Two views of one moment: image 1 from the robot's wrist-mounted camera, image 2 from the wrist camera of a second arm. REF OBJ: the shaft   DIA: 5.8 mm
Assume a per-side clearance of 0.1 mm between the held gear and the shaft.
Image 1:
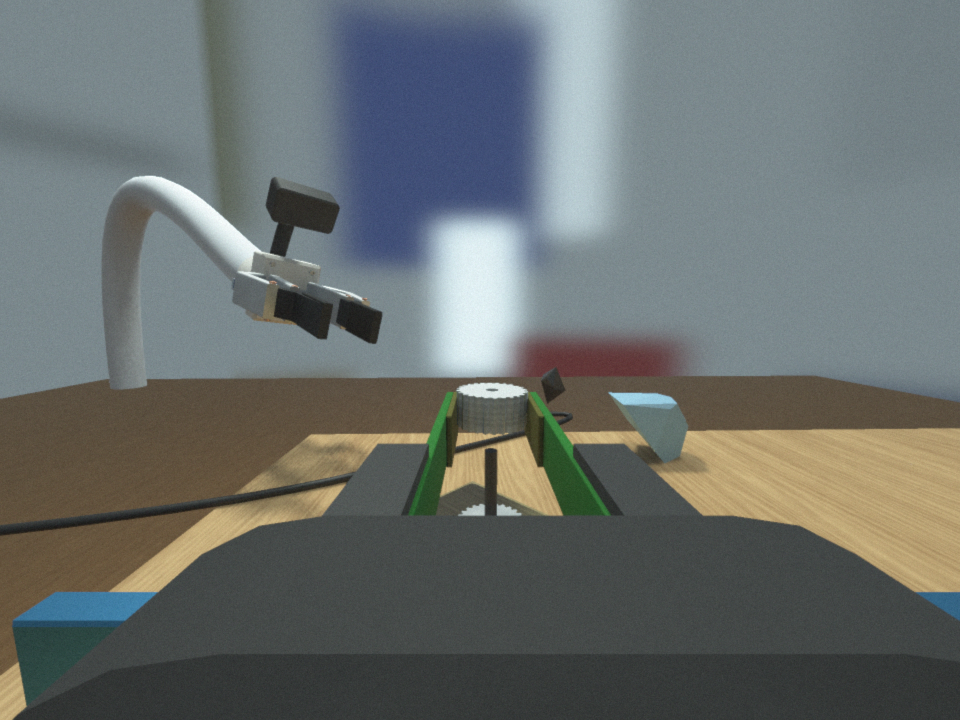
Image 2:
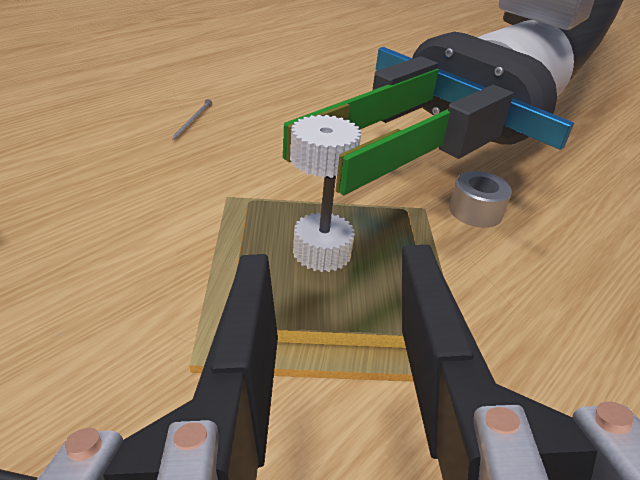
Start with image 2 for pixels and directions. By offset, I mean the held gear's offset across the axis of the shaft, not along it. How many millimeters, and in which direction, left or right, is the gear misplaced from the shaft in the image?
3.8 mm, left
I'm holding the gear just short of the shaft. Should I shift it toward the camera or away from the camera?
I should shift it away from the camera.
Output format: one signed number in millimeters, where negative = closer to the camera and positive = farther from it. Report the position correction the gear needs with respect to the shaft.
3.8
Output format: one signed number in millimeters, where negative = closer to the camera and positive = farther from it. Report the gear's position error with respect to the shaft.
-3.8
